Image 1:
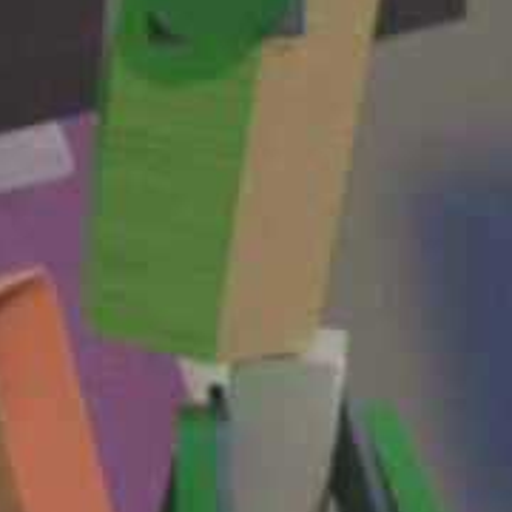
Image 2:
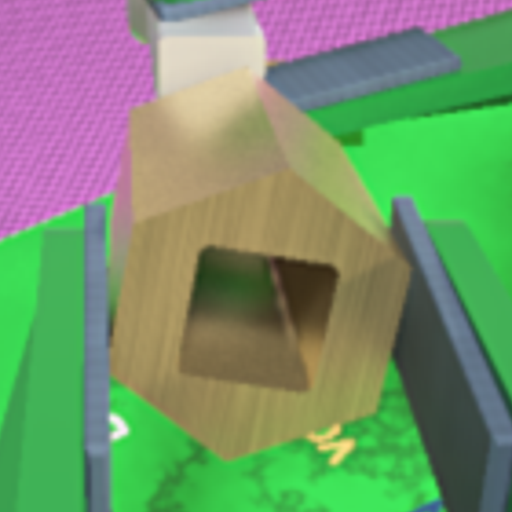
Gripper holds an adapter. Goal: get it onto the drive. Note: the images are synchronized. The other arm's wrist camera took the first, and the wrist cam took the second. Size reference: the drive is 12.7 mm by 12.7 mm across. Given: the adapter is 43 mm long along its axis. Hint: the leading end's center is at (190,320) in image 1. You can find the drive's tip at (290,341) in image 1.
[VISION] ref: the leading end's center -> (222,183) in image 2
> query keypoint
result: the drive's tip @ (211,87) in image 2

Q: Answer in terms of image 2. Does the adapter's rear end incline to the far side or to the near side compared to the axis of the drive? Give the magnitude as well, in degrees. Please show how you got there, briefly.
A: If it were straight, the adapter would be seen about 23° from end-on
It's seen about 18° from end-on
Its rear end leans 23 - 18 = 5° to the near side, so its leading end points to the far side
Answer: 5 degrees to the near side
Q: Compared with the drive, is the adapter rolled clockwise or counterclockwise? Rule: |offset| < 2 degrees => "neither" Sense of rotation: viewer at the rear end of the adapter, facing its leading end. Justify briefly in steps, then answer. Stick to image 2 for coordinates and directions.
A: Across its leading end, its midline runs from (119,166) to (325,199)
Matched to the drive, that would run from (117,184) to (327,181)
So it's rolled about 10° clockwise
Answer: Clockwise
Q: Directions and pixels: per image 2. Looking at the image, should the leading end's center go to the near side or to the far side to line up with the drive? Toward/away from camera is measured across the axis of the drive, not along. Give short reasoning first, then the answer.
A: Image 2: leading end at (222,183), drive at (211,87)
Image 1: leading end at (190,320), drive at (290,341)
Let g be the gap along the axis, d the offset away from image 2's camera, and s the offset to the right in image 2
s ≈ -1.1 mm
In image 2 it looks 11.7 mm out along the axis: 0.33 g + 0.94 d + 0.01 s = 11.7
In image 1 it looks 1.7 mm out along the axis: 0.95 g - 0.04 d - 0.31 s = 1.7
Solving: g = 1.9 mm, d = 11.8 mm
Answer: Near side
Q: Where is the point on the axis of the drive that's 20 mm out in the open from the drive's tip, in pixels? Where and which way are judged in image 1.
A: (303,170)
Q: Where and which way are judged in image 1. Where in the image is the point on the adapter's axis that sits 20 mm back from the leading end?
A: (215,149)
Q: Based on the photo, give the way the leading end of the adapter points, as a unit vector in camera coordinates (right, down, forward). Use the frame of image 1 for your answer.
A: [-0.13, 0.92, 0.37]
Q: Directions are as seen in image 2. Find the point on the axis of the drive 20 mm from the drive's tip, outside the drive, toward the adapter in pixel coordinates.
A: (225,147)
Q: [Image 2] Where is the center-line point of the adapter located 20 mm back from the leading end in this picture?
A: (236,237)
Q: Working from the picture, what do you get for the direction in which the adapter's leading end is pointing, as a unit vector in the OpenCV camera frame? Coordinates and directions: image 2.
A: [0.01, -0.32, 0.95]
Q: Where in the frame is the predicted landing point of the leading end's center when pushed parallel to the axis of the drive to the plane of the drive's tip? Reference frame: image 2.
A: (221,176)
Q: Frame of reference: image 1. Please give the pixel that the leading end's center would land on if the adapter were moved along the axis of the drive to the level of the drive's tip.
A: (190,336)
